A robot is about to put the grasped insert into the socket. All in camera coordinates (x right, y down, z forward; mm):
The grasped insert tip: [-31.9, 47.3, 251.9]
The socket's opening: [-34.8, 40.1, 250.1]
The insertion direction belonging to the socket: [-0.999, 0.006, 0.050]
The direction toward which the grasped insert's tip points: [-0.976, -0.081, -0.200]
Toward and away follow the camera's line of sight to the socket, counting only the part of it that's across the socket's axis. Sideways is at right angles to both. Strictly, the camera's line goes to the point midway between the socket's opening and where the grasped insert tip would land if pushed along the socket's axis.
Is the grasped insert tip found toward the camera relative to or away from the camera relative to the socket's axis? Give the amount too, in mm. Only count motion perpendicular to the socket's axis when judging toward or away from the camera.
away, 3 mm

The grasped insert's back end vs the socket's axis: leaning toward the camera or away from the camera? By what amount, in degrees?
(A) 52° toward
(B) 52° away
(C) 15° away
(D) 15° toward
C

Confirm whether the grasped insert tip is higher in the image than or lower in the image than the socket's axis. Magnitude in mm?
lower, 7 mm

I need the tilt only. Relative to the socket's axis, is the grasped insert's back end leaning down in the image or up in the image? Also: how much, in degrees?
down, 2°
